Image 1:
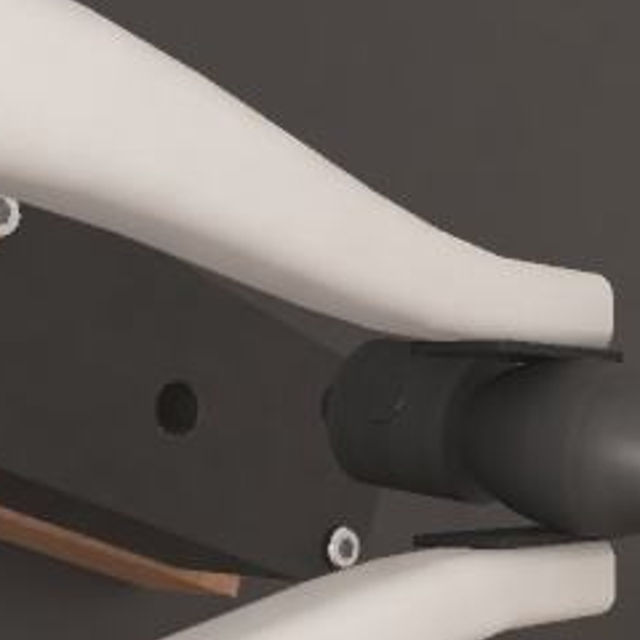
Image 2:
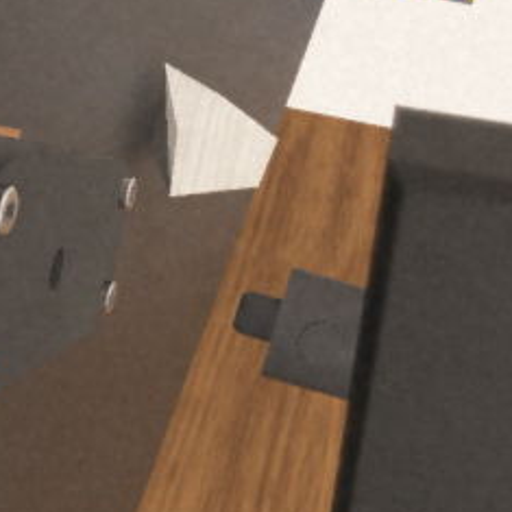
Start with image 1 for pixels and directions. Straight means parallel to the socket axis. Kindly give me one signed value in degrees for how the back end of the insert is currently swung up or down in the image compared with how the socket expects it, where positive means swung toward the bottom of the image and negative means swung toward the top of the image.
+5°

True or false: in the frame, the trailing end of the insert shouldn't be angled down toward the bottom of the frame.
True

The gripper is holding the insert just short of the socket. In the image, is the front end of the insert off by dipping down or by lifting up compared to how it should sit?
up

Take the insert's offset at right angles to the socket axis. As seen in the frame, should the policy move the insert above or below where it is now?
Below

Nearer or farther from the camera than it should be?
nearer
